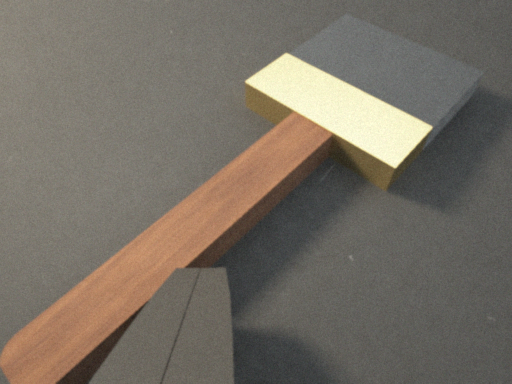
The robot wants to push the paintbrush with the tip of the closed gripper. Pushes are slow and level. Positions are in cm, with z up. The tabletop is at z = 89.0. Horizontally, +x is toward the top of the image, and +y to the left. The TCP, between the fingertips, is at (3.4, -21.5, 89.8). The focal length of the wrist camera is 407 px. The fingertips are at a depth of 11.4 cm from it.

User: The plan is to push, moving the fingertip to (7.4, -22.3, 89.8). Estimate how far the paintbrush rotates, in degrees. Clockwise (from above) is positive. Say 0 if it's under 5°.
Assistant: 12

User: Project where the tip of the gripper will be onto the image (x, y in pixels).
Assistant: (235, 181)

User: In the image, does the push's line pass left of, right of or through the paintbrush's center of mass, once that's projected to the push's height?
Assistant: Left of it
